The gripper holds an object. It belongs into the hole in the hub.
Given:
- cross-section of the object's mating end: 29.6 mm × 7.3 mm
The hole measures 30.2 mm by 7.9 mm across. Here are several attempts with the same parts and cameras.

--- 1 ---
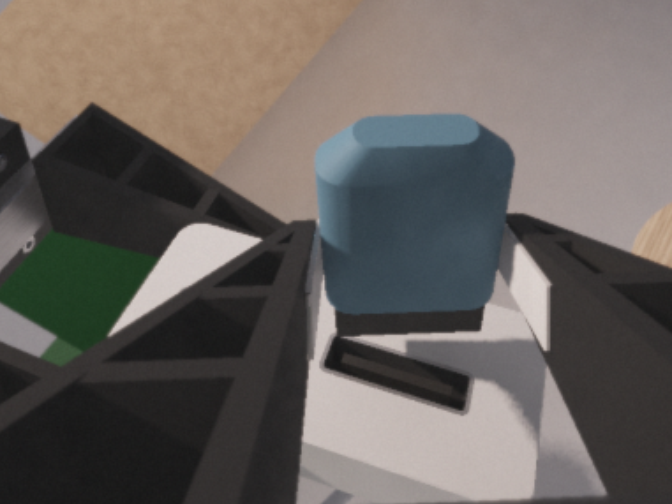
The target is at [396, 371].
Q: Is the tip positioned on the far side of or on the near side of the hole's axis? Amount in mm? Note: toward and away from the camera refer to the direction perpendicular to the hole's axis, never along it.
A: far side, 6.0 mm
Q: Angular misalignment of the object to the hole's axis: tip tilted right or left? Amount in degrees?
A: right, 3.7°
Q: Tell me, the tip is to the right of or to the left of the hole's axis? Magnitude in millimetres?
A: right, 0.6 mm

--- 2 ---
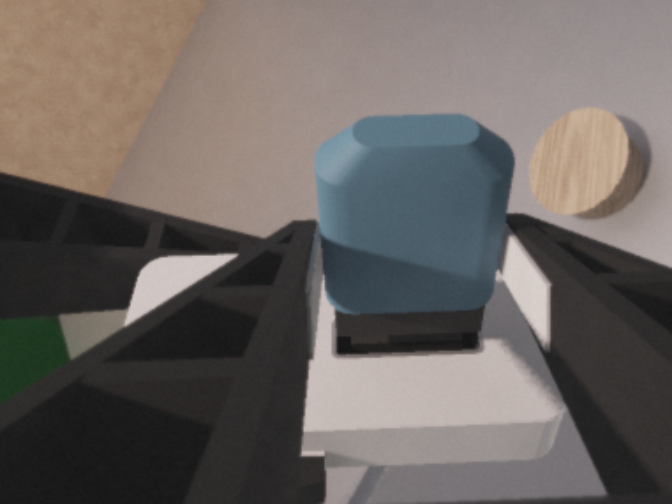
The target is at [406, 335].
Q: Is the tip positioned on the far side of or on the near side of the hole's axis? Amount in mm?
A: 0.0 mm
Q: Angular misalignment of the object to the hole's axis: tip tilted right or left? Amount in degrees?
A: 0.0°
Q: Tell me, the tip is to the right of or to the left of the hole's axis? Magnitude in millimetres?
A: 0.0 mm

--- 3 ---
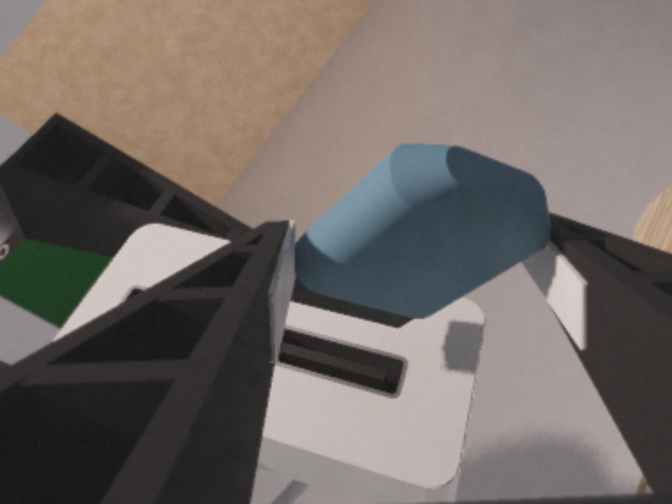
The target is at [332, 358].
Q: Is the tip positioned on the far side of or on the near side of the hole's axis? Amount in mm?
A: far side, 5.4 mm
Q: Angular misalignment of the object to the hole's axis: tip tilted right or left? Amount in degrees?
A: left, 30.0°
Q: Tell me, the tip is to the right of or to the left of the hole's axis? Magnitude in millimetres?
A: right, 2.4 mm

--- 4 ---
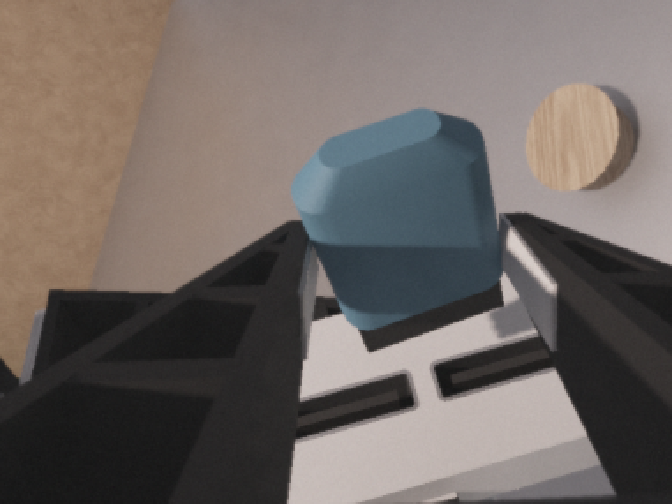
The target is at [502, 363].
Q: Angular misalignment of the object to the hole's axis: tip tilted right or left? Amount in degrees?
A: right, 4.8°
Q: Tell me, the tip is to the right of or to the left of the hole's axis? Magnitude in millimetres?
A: left, 14.3 mm

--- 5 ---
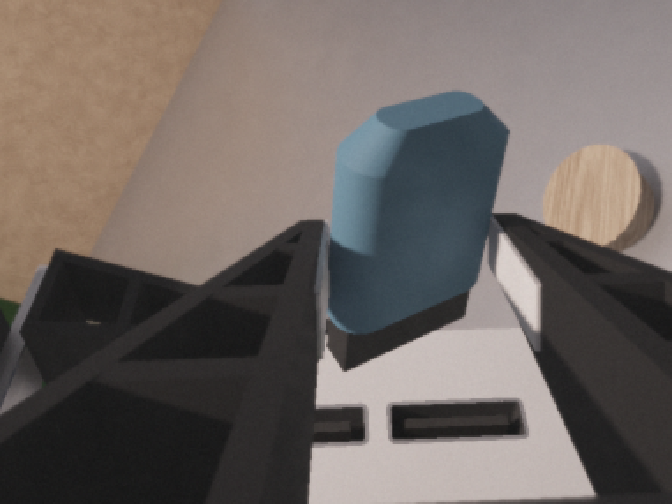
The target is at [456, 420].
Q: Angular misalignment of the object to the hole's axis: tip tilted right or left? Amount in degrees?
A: left, 4.1°
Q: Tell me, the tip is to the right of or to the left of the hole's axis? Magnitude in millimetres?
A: left, 14.0 mm

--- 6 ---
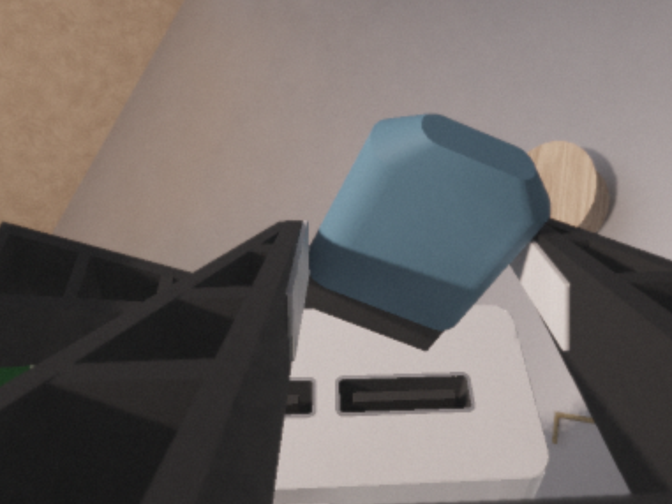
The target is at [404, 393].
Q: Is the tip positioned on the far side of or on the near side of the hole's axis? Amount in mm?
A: far side, 0.5 mm
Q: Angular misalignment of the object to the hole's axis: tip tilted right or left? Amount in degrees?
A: left, 19.0°
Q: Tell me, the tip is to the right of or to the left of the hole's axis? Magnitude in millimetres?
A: left, 10.6 mm
